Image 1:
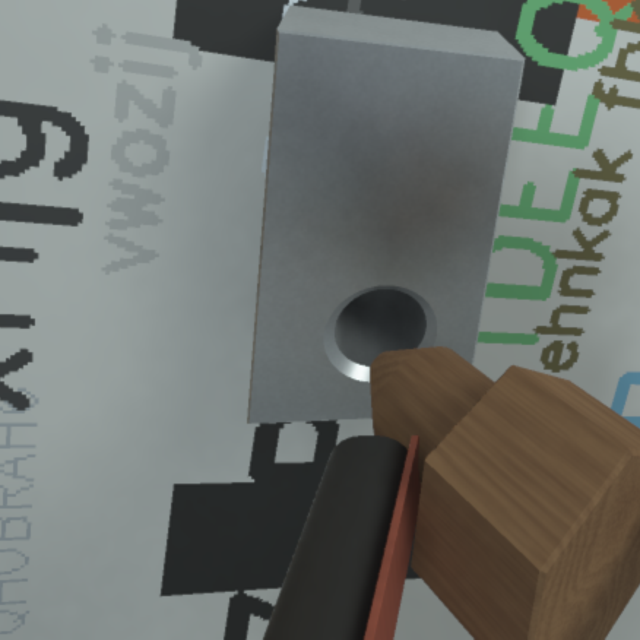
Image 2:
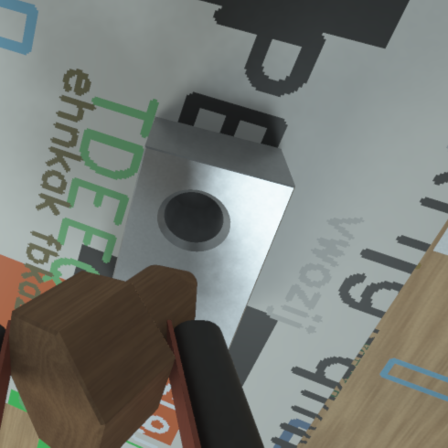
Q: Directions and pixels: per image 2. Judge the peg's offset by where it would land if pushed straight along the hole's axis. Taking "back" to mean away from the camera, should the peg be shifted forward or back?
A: forward
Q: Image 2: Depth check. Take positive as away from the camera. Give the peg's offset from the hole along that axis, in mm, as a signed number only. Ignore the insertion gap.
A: +6.0
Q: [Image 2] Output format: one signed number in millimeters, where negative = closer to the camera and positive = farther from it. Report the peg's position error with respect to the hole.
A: 6.0
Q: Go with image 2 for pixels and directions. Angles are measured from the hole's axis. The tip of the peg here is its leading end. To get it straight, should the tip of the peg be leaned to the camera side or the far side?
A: Lean it 4.2° to the camera side.
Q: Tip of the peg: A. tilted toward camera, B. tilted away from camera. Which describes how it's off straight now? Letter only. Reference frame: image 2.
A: B
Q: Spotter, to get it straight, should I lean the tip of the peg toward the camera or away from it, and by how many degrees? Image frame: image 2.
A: Toward the camera, 4.2°
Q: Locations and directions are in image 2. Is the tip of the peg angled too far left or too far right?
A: Too far right
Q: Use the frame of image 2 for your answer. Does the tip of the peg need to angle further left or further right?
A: Further left
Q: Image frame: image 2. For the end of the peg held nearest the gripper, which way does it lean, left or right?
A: left
